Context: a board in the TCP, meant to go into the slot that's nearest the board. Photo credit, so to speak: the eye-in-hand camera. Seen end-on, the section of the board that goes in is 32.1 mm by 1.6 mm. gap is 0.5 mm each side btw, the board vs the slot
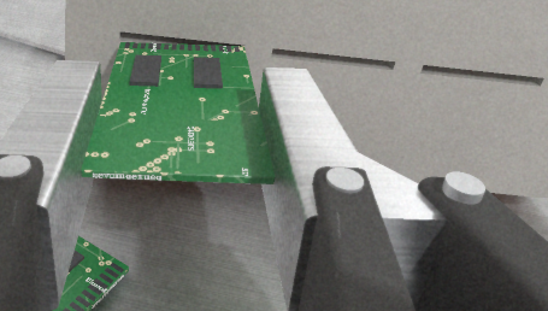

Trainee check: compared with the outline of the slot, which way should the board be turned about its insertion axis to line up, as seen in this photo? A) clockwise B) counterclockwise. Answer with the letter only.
A

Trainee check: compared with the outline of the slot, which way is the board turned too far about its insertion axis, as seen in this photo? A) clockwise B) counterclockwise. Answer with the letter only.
B
